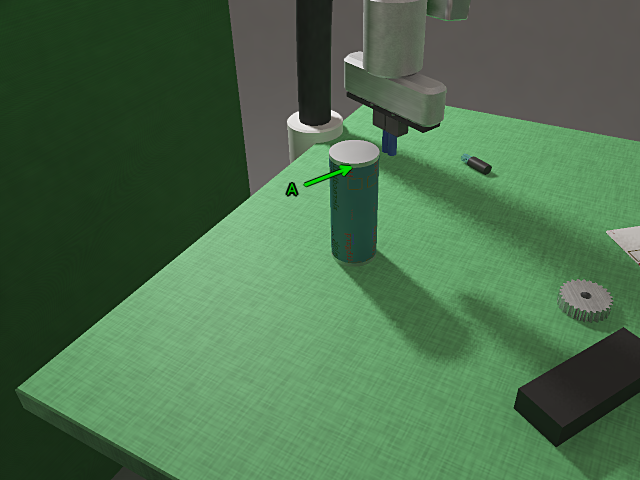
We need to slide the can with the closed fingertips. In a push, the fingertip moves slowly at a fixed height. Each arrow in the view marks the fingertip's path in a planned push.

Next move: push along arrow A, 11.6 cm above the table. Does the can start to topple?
Yes.

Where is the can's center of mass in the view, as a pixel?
(353, 204)
